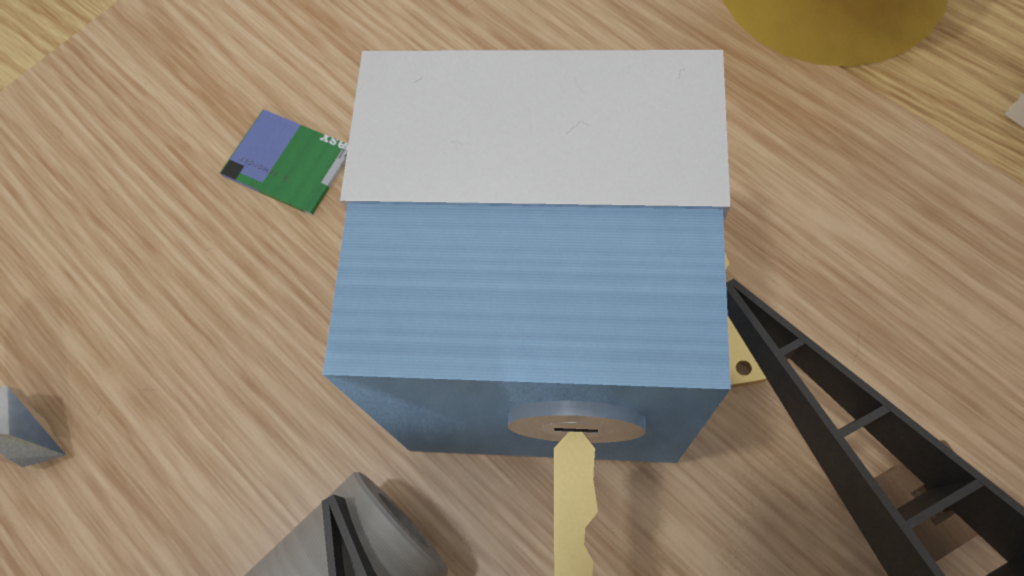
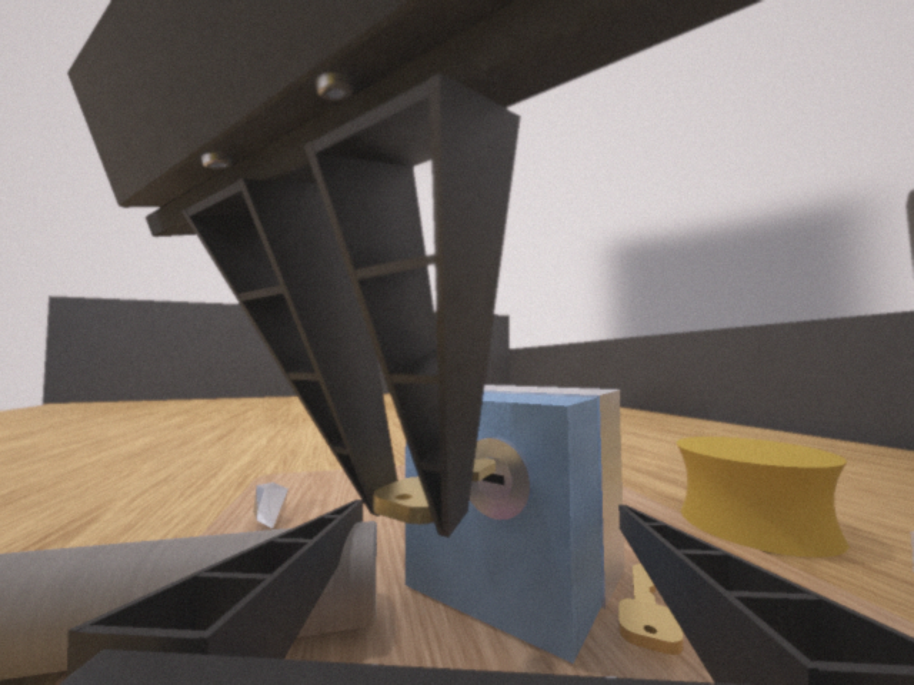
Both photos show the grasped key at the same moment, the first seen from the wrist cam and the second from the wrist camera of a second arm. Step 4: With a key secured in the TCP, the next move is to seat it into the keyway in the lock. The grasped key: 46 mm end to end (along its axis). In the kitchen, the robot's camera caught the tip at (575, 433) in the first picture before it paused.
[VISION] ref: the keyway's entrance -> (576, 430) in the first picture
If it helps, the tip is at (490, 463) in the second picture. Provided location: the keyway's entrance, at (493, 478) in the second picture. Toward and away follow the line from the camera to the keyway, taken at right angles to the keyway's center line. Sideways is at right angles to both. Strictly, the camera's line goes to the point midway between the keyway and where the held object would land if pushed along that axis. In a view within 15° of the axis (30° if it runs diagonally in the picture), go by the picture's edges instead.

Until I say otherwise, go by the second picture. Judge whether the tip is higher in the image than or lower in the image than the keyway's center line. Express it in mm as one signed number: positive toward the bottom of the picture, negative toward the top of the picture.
-4.6
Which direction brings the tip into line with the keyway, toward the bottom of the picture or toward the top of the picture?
down
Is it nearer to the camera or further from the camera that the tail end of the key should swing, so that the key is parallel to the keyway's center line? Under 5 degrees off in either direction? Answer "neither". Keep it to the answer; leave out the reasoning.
neither
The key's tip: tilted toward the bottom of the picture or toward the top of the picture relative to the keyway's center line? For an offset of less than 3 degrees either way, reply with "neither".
neither
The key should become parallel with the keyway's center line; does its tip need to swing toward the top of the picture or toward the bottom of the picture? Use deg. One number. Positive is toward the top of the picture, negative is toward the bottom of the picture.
-1
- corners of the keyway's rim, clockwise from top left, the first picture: (554, 427), (598, 429), (597, 432), (554, 430)
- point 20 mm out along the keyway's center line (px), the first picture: (573, 540)
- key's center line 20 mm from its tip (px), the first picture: (576, 548)
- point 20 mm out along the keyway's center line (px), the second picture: (458, 496)
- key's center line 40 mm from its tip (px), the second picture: (410, 501)
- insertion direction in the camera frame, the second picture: [0.58, 0.05, 0.81]
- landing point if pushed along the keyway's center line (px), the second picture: (493, 462)
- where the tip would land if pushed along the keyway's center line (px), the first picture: (575, 424)
